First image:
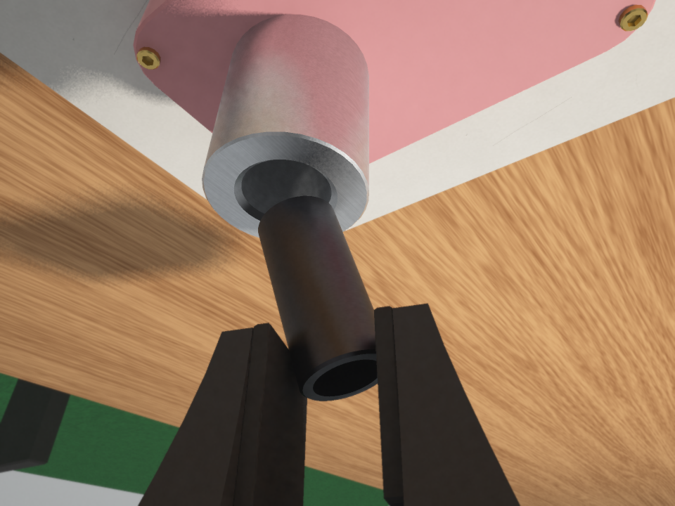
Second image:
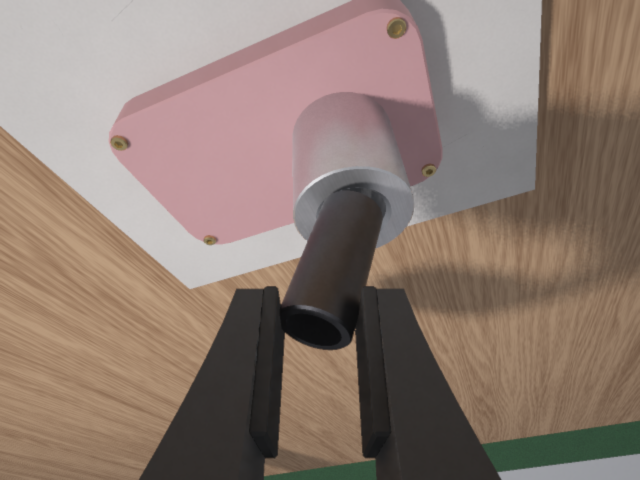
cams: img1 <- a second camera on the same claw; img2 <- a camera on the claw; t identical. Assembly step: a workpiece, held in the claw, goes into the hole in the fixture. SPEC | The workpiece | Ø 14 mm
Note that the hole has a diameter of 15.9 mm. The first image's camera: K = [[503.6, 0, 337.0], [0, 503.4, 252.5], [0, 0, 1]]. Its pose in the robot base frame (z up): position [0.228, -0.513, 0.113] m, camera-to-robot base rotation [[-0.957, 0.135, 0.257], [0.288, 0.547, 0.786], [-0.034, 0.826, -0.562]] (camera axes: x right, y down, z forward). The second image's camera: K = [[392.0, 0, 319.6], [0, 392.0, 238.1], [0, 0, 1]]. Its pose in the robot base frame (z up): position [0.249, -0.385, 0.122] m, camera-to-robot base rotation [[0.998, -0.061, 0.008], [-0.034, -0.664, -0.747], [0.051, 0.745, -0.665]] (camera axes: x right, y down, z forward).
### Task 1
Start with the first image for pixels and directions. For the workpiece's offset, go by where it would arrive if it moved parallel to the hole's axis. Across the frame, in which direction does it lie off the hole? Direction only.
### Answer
right
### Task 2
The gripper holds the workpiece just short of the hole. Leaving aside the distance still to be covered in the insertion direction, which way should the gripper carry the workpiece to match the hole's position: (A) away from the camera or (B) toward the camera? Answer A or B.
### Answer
B
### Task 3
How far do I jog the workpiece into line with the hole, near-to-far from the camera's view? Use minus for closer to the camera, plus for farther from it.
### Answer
-3.2 mm
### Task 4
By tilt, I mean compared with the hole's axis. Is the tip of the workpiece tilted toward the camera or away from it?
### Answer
away
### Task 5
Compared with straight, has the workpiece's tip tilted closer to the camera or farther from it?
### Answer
Farther from the camera.
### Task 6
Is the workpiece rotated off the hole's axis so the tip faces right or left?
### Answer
Left
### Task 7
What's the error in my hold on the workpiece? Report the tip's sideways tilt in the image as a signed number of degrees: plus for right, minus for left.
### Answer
-17.6°
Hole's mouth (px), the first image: (286, 196)
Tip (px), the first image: (297, 225)
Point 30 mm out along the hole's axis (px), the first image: (266, 357)
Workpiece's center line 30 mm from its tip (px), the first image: (347, 376)
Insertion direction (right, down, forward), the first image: [0.03, -0.83, 0.56]
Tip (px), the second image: (351, 214)
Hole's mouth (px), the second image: (353, 216)
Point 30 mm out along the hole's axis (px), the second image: (370, 328)
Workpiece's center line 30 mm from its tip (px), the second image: (313, 328)
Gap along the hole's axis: 3.5 mm
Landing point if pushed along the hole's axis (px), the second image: (350, 204)
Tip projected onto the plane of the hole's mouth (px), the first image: (298, 209)
